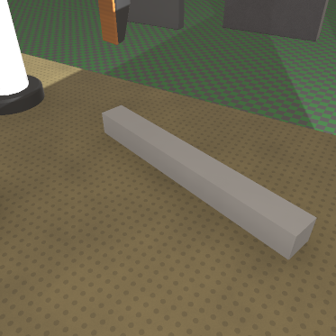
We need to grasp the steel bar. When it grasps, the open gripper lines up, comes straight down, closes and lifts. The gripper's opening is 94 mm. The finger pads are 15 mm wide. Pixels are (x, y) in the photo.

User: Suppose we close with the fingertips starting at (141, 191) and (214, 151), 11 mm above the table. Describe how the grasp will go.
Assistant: It's held firmly, and lifts cleanly.
